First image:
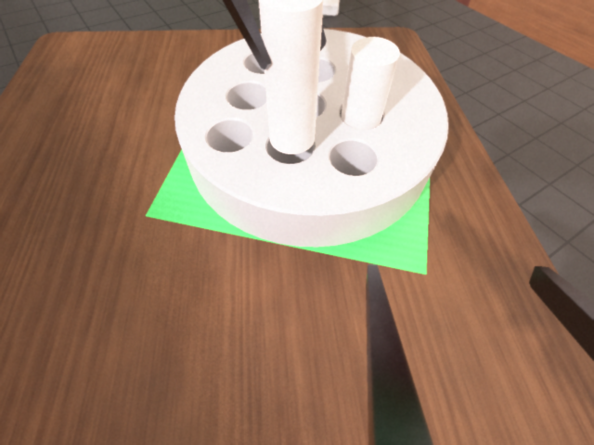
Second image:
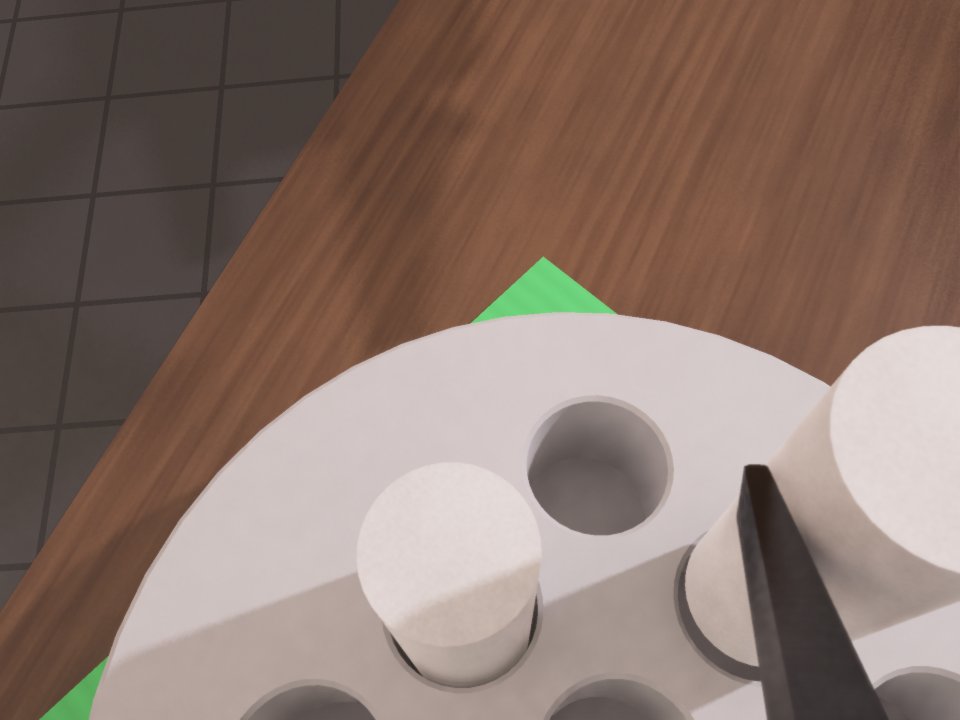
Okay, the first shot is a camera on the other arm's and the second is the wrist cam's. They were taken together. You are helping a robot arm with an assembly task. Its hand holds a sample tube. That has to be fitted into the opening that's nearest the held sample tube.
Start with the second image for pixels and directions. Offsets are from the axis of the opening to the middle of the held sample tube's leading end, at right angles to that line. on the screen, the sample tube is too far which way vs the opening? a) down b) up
b
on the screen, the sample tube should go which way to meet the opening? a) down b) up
a
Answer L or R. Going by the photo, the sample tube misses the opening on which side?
L
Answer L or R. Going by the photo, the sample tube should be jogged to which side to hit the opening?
R
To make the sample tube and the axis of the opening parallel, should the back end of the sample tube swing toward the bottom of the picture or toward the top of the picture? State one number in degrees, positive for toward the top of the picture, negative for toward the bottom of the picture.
1
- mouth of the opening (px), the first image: (290, 145)
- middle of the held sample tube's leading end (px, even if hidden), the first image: (292, 138)
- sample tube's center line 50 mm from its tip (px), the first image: (291, 67)
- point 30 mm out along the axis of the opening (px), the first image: (290, 108)
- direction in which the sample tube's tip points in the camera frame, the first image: [-0.01, 0.54, 0.84]
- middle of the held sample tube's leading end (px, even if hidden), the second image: (757, 591)
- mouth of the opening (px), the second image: (755, 600)
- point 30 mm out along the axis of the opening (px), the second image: (801, 566)
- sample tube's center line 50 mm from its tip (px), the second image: (849, 526)
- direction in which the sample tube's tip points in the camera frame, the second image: [0.03, 0.42, 0.90]
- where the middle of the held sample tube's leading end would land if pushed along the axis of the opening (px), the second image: (750, 597)
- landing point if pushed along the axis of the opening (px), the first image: (292, 145)
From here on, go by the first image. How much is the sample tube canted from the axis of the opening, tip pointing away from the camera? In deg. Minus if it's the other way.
-1
